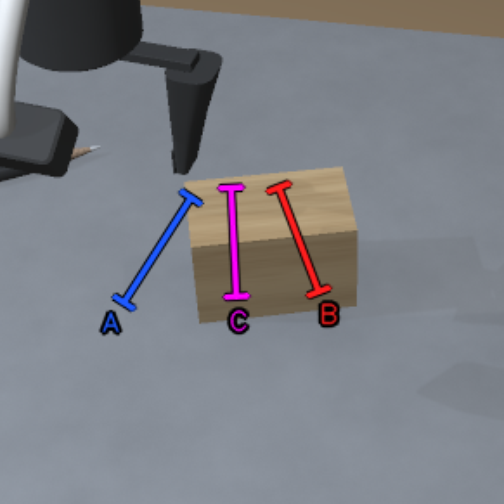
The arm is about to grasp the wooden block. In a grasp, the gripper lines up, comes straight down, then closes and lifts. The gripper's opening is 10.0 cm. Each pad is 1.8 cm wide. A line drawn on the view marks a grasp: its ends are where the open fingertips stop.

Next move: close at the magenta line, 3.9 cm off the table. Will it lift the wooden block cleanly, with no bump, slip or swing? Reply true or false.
true
